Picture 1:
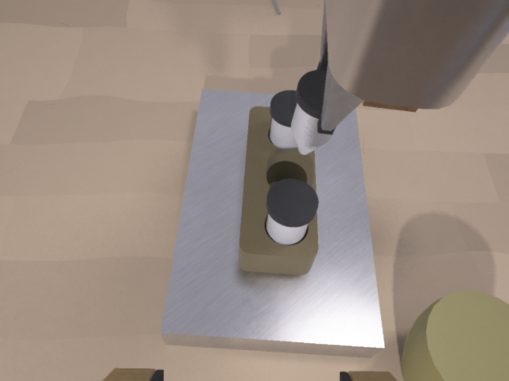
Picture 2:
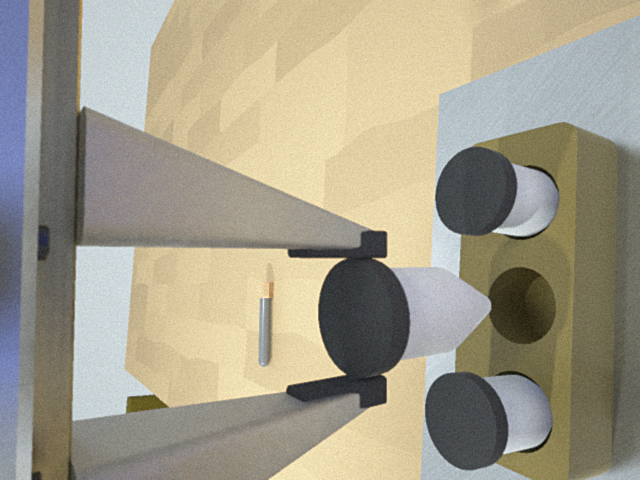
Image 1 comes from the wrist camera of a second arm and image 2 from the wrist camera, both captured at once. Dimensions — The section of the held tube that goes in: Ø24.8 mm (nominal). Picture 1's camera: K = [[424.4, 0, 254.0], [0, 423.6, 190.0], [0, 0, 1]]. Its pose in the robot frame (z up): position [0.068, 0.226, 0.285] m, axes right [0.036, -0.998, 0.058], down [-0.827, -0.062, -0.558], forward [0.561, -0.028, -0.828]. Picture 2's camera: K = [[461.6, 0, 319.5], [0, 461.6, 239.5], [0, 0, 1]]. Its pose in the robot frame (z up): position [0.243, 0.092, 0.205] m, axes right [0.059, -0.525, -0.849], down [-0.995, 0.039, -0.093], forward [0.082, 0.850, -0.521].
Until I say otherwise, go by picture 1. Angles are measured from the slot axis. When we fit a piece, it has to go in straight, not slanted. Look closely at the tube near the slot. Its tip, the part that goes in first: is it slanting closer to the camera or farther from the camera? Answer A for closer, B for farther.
B
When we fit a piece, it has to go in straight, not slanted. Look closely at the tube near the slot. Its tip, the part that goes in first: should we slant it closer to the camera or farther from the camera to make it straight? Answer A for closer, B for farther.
A
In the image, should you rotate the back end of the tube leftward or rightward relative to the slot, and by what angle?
Leftward, 4°
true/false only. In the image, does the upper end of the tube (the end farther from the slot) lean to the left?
false
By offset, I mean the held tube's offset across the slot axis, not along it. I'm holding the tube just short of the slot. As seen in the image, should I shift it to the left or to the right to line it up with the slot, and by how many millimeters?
To the left, 7.0 mm
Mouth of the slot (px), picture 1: (286, 177)
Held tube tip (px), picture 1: (303, 150)
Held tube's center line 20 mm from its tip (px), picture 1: (311, 130)
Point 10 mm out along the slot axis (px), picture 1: (288, 168)
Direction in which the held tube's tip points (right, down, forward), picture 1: [-0.11, 0.49, 0.86]
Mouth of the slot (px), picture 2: (519, 305)
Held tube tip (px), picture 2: (482, 305)
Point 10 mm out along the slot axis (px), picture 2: (501, 304)
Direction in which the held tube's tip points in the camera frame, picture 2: [0.82, 0.02, 0.57]
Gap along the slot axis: 28.9 mm
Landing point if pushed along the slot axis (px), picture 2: (537, 306)
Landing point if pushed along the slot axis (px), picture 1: (297, 177)
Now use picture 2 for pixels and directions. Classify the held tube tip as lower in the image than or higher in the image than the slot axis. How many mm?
Lower, 0.4 mm
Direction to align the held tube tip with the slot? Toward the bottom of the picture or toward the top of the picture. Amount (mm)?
Up, 0.4 mm
